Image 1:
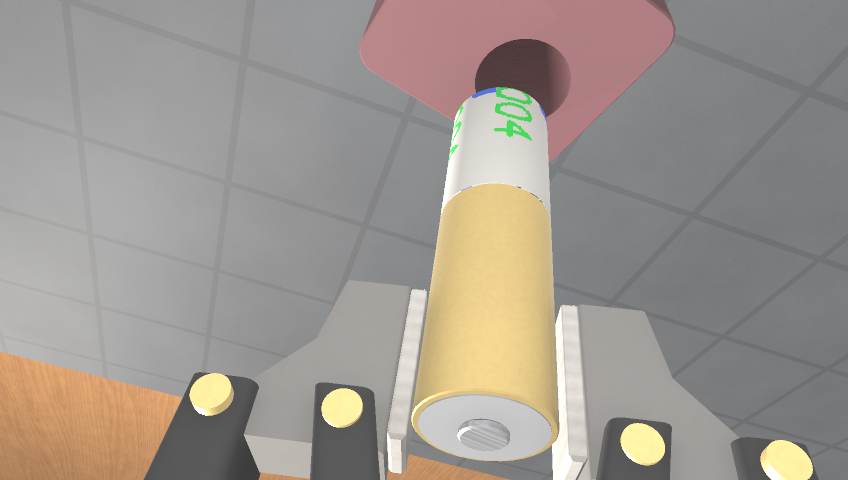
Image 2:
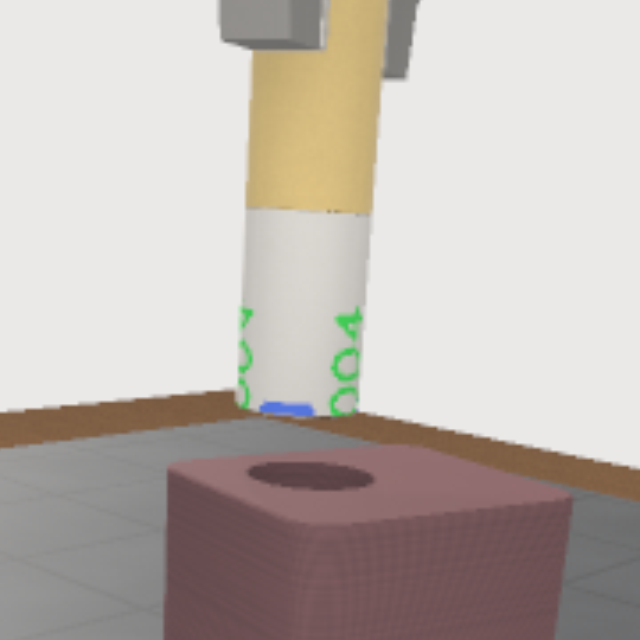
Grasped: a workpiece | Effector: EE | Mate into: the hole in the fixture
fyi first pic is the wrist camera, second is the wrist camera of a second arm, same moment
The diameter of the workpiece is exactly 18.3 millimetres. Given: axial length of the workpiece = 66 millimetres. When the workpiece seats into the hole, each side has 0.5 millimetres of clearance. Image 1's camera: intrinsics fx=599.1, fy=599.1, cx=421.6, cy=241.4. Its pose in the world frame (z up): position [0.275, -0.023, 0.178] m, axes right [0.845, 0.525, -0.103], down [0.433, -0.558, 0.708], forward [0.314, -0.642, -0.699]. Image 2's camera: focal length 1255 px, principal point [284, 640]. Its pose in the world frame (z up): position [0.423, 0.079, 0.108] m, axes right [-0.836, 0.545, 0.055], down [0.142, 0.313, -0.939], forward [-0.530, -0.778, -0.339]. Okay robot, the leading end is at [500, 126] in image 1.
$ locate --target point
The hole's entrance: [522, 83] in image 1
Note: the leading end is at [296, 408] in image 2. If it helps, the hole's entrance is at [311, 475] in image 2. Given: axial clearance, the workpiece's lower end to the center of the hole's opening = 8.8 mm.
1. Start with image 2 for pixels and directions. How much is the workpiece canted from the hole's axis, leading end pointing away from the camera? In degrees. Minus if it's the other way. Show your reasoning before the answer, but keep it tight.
If it were straight, the workpiece would be seen about 81° from end-on
It's seen about 82° from end-on
Its tail end leans 82 - 81 = 1° away from the camera, so its leading end points toward the camera
Answer: -1

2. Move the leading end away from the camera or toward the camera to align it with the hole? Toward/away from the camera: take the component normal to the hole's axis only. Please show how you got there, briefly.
Image 2: leading end at [296, 408], hole at [311, 475]
Image 1: leading end at [500, 126], hole at [522, 83]
Let g be the gap along the axis, d the offset away from image 2's camera, and s the offset to the right in image 2
s ≈ -2.7 mm
In image 2 it looks 9.8 mm out along the axis: 0.98 g + 0.21 d = 9.8
In image 1 it looks -4.6 mm across the axis (right is positive): -0.96 d - 0.27 s = -4.6
Solving: g = 8.8 mm, d = 5.6 mm
Answer: Toward

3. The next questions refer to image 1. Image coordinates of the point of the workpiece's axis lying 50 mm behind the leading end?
[489, 331]

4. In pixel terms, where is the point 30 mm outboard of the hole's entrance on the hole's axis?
[524, 176]

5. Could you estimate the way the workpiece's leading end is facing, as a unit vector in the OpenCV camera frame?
[0.12, -0.71, 0.69]

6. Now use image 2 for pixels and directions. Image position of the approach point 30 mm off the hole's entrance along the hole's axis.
[324, 266]

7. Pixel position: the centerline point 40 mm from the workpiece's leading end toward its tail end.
[313, 123]

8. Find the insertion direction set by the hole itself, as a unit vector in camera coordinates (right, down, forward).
[-0.06, 0.94, 0.34]

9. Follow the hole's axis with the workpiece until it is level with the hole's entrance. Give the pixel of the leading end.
[293, 466]

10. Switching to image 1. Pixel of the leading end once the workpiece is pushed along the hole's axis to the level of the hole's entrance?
[500, 102]

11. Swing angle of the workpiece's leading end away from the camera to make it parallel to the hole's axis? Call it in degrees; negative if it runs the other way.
0
